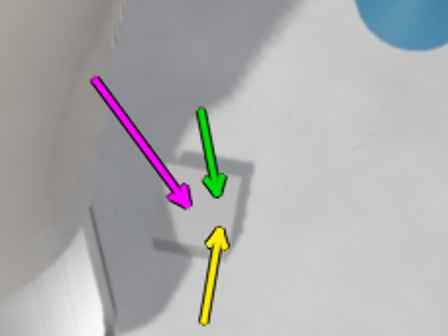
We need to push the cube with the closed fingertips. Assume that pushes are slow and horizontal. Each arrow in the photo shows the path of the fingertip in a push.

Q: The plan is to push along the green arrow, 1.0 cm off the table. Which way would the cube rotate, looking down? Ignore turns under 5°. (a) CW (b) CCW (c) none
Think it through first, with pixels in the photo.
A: The push goes from (201, 111) to (217, 193).
In the photo, it goes mostly down.
The center of mass is at (196, 214).
The push's line passes right of the center of mass.
Pushing down, right of the center of mass, turns it clockwise.
Answer: a
